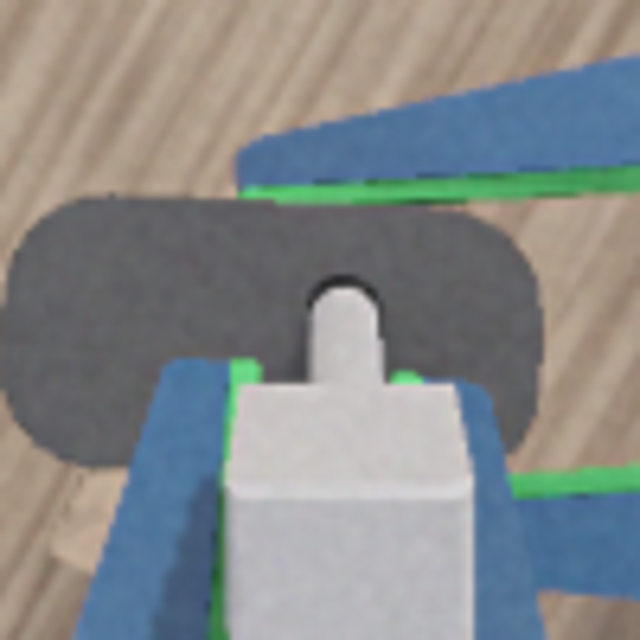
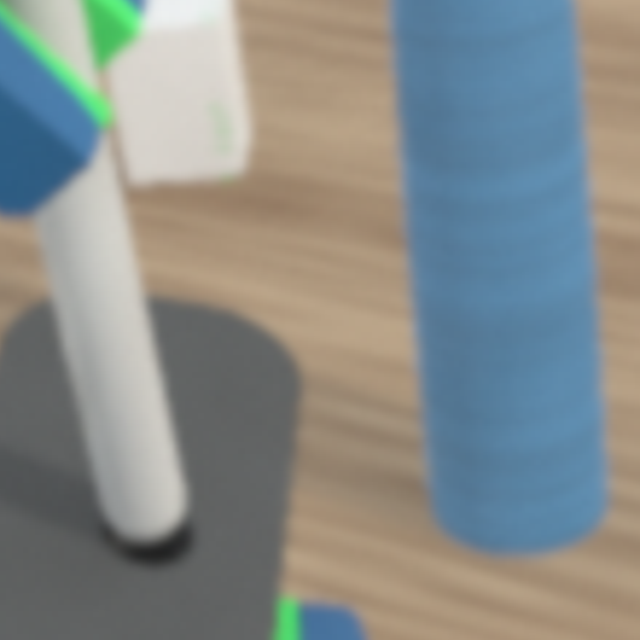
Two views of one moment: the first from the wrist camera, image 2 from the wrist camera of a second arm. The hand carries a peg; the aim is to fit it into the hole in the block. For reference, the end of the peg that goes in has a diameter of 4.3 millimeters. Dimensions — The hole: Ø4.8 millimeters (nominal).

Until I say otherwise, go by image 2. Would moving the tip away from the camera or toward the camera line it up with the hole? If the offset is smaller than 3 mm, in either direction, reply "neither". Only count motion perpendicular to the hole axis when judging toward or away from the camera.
neither
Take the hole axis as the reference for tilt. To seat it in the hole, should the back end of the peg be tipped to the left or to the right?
right
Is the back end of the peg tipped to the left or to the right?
left
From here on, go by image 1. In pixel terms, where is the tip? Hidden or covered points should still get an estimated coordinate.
(343, 312)
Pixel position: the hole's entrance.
(343, 314)
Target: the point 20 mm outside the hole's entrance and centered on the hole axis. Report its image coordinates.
(351, 298)
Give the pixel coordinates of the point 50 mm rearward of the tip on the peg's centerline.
(350, 586)
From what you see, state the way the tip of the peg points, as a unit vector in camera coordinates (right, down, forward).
[0.09, -0.15, 0.98]
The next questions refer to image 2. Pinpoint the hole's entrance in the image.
(147, 532)
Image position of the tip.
(150, 530)
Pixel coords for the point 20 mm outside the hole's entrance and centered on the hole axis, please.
(193, 219)
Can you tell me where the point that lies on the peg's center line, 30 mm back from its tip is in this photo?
(36, 24)
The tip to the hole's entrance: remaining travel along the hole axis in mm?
0.2 mm
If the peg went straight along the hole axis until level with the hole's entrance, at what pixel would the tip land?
(149, 533)
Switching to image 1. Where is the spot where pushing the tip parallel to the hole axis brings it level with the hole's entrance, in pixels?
(343, 313)
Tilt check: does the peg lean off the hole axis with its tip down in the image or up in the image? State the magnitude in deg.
up, 16.2°
